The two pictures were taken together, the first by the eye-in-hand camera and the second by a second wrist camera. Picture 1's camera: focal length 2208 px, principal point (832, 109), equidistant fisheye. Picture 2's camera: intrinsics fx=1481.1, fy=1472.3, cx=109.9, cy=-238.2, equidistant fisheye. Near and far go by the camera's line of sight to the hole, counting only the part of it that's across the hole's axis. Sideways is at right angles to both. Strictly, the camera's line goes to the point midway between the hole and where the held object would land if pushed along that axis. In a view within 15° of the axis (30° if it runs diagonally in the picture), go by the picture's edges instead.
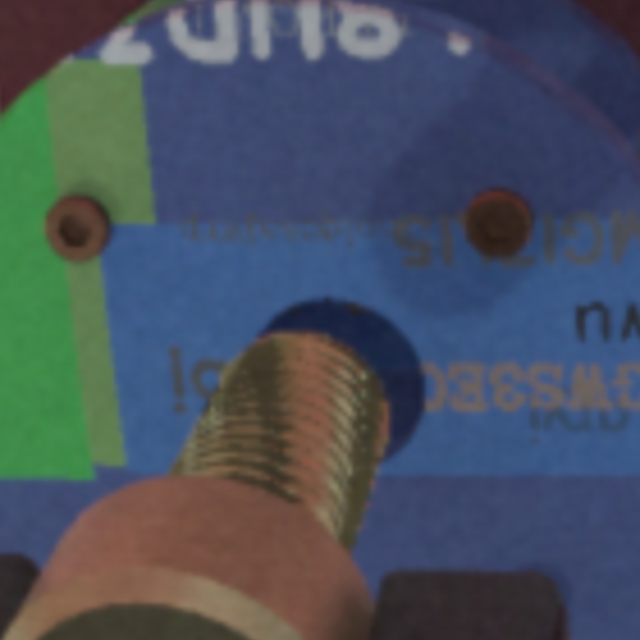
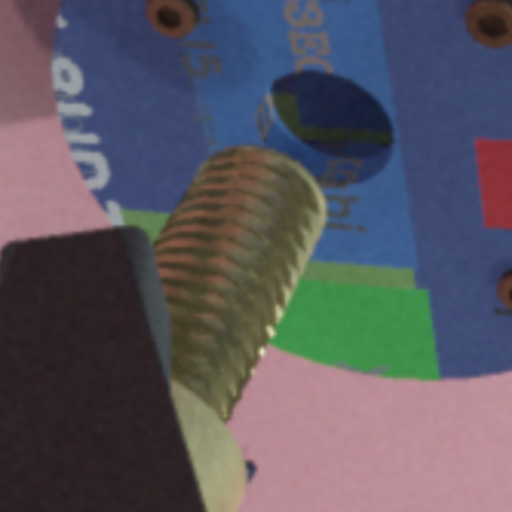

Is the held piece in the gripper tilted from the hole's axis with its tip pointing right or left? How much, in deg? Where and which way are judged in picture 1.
3° left

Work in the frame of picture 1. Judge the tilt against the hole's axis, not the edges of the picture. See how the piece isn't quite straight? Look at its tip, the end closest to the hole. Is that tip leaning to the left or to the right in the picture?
Left

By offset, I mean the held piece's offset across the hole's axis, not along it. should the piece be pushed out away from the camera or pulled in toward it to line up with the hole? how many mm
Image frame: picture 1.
pushed out away from the camera, 1.7 mm

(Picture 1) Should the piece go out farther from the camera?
Yes
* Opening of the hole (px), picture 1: (335, 385)
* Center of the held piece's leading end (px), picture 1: (303, 411)
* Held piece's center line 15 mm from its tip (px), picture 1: (251, 532)
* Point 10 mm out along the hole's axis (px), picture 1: (297, 452)
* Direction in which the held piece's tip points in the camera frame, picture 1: [-0.05, -0.26, 0.96]
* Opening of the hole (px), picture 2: (324, 129)
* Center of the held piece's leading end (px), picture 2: (262, 197)
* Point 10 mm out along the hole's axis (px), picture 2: (280, 214)
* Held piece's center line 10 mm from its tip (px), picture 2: (212, 286)
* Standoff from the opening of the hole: 8.6 mm
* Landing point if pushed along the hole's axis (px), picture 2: (300, 125)
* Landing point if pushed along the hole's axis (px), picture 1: (336, 356)

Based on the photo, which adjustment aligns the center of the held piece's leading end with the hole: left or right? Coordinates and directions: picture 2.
Right

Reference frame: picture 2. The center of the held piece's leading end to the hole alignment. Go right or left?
Right
